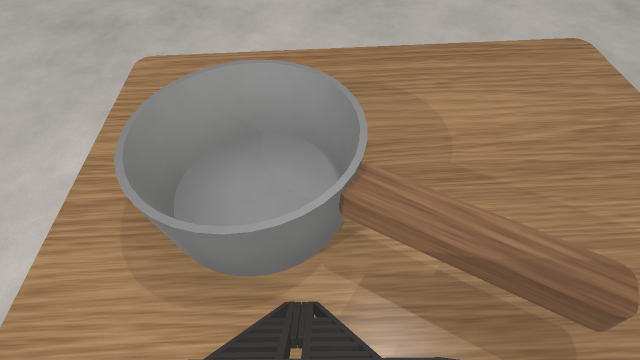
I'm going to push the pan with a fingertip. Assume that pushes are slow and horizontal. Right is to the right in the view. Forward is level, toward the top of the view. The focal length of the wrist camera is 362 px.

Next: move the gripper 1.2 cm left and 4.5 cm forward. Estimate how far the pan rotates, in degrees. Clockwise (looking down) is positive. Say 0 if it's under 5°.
0

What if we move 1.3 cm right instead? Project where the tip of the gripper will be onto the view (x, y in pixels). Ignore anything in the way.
(334, 306)
